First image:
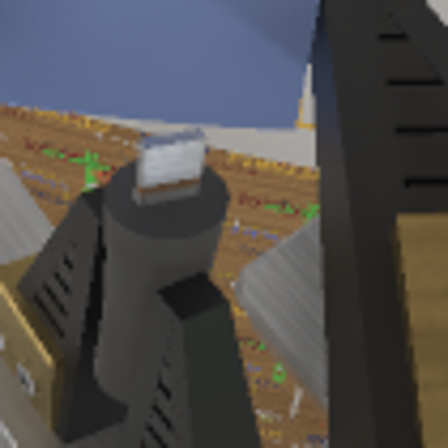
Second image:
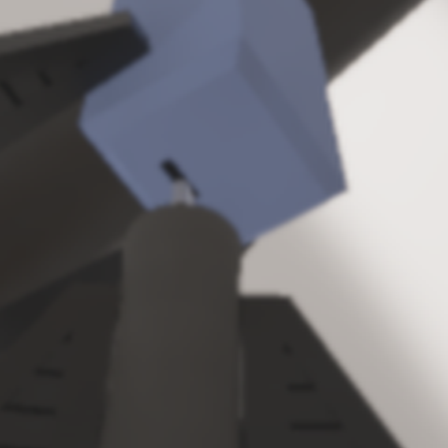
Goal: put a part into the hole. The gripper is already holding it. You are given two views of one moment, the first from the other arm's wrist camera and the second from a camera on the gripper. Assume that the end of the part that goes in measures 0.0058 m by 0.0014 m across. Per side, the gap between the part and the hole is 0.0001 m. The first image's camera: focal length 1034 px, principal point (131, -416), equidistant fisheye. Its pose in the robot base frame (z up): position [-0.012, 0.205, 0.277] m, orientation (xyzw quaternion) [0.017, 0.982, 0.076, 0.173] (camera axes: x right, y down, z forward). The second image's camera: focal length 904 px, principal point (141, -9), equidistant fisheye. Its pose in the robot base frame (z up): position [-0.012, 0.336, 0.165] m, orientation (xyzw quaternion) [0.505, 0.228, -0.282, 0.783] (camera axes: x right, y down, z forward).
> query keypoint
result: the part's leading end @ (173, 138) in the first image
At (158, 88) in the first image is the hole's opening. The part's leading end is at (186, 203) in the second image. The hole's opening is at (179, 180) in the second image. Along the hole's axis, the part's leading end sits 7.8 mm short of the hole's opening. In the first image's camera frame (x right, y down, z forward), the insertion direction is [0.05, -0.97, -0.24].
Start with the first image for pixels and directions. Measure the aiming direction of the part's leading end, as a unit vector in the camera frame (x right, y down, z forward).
[0.05, -0.97, -0.24]

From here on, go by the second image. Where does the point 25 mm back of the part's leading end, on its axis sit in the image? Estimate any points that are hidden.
(174, 394)

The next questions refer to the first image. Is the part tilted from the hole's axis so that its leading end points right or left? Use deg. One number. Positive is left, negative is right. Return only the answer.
0

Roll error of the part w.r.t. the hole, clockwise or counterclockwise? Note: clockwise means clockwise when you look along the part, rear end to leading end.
Clockwise

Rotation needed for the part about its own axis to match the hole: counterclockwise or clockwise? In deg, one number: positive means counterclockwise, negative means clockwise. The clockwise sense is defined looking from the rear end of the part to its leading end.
22

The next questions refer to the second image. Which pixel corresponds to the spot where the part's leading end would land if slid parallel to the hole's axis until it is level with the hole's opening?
(188, 159)

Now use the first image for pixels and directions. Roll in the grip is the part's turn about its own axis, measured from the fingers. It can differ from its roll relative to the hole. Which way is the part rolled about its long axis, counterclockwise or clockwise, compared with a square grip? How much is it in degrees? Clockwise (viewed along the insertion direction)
Counterclockwise, 14°

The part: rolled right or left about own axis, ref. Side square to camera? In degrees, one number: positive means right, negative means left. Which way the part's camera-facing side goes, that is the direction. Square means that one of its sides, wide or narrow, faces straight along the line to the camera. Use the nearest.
23

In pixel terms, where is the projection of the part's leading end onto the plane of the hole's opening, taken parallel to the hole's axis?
(180, 72)

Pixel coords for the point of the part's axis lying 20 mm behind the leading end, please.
(157, 277)

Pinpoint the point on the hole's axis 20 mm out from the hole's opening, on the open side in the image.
(143, 244)

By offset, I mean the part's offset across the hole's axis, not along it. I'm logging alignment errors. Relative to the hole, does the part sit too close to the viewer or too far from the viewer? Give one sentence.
It sits too far from the viewer.

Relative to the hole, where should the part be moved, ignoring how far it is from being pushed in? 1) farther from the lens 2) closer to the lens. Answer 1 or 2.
2

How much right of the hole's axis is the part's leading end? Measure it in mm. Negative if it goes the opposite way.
1.7

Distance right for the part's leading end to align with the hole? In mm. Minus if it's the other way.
-1.7
